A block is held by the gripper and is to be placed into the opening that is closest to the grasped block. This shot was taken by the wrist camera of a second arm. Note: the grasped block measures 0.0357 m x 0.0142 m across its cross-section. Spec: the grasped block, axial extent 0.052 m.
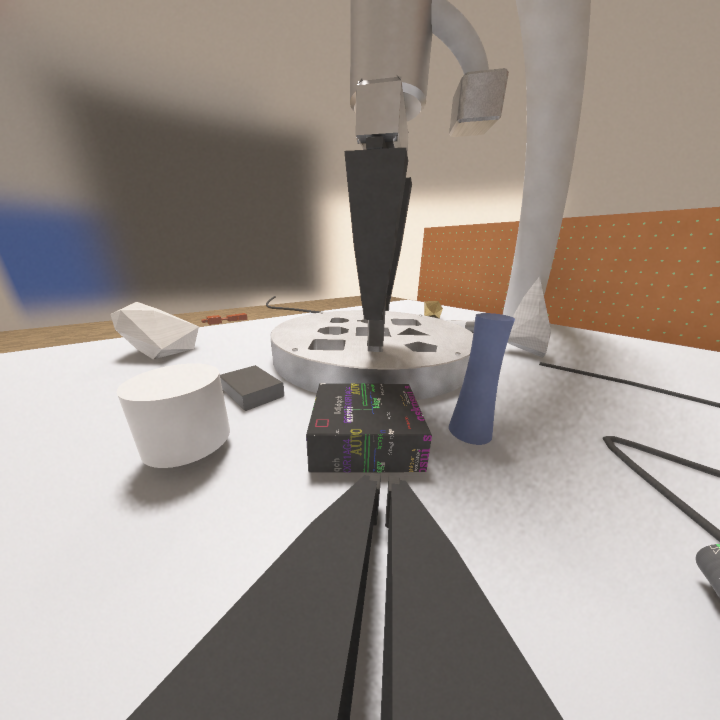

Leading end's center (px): (374, 340)
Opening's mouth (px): (374, 345)
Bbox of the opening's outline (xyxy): [366, 340, 383, 352]
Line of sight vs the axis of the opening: 71°
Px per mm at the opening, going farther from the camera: 0.3
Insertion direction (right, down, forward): [-0.02, 0.93, 0.37]
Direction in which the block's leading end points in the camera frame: [-0.02, 0.93, 0.37]
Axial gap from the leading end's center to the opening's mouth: 9 mm
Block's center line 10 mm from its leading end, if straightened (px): (375, 330)
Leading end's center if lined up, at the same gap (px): (375, 337)
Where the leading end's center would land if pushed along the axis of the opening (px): (374, 349)
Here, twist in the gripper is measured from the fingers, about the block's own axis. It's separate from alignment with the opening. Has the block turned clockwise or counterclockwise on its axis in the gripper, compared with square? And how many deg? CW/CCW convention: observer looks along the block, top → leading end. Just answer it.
12° counterclockwise
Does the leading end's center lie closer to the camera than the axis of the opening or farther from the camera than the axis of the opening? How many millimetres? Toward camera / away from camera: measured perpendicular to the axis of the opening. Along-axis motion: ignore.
Unclear from this view: somewhere between 21 mm closer and 7 mm closer. I'd look again from closer, or from another side.
